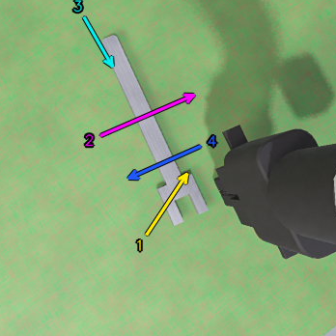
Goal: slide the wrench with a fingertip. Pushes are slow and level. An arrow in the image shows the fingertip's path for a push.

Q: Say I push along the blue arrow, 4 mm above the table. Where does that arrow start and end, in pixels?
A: From [199, 146] to [129, 177]

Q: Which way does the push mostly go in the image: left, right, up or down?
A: left

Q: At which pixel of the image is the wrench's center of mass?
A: [151, 133]

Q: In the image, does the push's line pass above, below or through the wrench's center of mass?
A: Below it

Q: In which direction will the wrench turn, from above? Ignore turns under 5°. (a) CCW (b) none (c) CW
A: c
